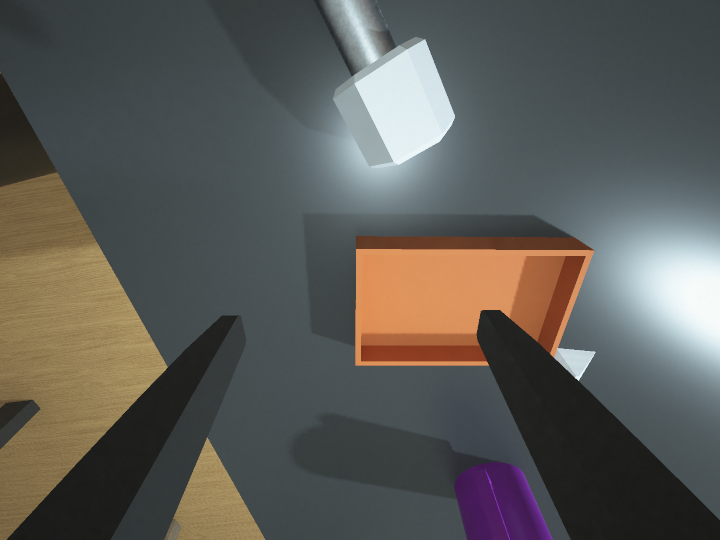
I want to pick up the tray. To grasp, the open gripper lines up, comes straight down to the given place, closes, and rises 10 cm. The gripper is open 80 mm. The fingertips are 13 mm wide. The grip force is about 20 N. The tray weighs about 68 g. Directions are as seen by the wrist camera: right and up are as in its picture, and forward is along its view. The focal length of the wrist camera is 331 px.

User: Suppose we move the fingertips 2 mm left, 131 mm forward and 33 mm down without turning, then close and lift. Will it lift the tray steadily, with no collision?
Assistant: Yes.
